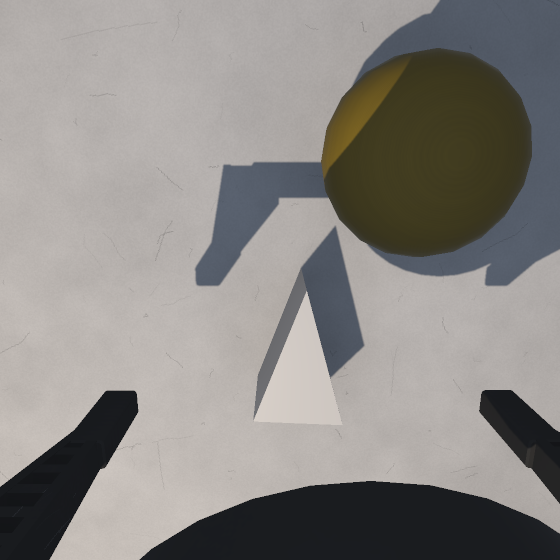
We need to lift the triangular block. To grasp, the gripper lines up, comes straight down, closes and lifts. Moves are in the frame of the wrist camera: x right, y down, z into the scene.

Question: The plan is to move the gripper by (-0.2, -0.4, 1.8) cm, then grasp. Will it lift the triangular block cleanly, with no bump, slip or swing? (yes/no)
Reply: no

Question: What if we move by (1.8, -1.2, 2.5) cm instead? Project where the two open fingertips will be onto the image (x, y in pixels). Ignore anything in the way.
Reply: (207, 350) and (495, 350)
